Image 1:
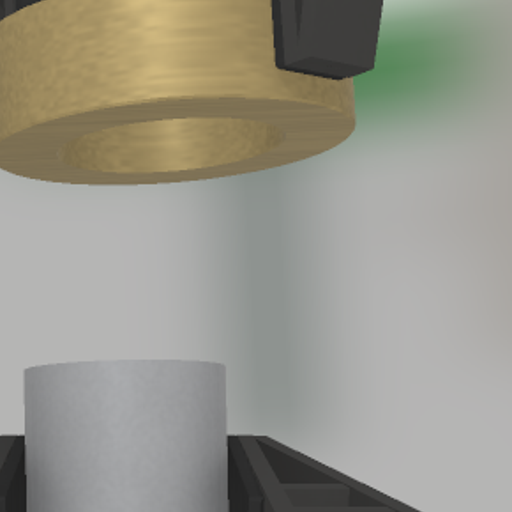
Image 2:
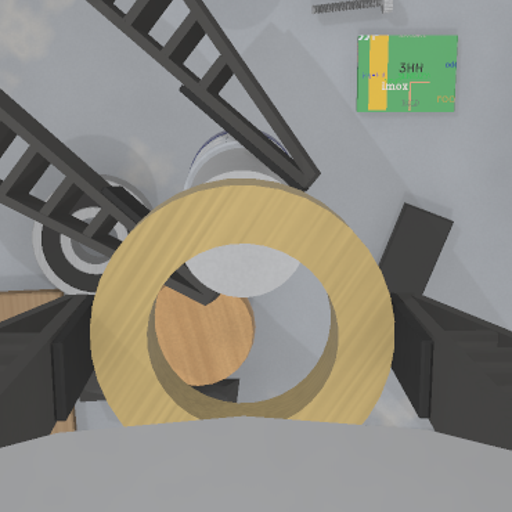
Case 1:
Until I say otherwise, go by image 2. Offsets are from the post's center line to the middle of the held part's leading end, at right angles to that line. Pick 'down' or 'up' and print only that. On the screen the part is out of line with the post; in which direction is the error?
down
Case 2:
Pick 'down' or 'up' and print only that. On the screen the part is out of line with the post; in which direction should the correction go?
up
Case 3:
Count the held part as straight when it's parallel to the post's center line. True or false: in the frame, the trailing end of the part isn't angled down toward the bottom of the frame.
True
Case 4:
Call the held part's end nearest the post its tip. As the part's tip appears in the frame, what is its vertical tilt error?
Tip tilted down
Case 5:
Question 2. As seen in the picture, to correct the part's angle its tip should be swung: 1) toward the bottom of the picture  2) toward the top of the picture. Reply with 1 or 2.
2
